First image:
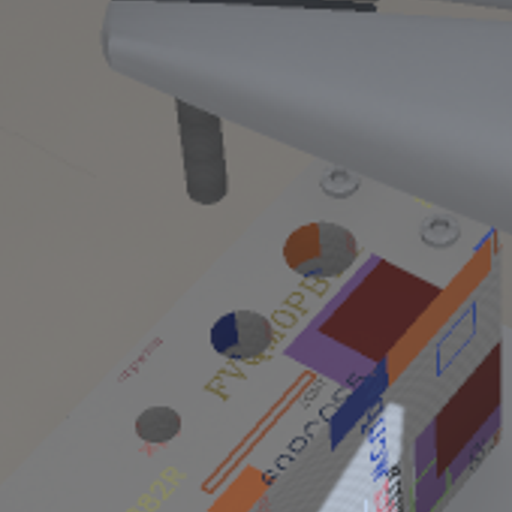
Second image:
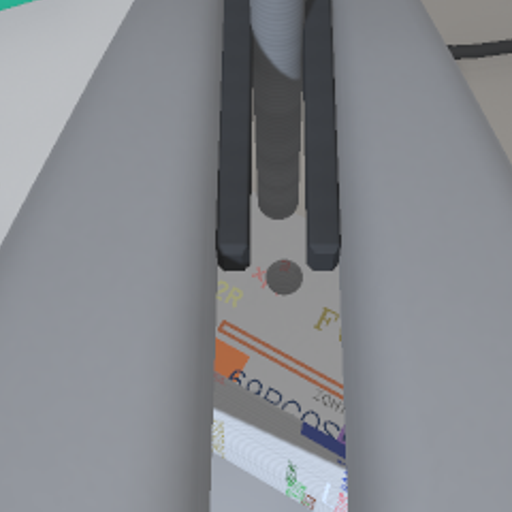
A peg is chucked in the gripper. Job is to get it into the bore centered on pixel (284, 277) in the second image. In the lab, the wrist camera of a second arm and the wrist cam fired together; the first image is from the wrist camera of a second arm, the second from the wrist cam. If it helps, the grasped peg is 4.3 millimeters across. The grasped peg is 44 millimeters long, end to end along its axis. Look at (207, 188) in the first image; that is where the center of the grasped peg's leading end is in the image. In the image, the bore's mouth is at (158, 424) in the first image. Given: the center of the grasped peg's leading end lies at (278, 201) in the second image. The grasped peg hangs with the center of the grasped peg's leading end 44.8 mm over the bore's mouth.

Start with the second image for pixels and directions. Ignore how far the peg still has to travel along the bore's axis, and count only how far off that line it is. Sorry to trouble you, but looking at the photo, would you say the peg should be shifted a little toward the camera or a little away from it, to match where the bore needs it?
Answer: away

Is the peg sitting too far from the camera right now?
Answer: No
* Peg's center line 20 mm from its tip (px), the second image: (277, 99)
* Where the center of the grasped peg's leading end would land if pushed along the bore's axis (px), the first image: (243, 445)
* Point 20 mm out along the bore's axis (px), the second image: (289, 215)

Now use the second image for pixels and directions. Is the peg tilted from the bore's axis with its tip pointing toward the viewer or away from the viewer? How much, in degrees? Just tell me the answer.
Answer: 1 deg away

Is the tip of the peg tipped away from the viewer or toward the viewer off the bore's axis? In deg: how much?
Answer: 1 deg away
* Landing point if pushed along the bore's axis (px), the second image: (268, 349)

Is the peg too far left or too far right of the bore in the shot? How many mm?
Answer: Left, 1.4 mm

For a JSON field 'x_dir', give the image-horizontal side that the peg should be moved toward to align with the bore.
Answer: right
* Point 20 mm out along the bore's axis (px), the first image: (138, 317)
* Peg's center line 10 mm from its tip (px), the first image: (199, 124)
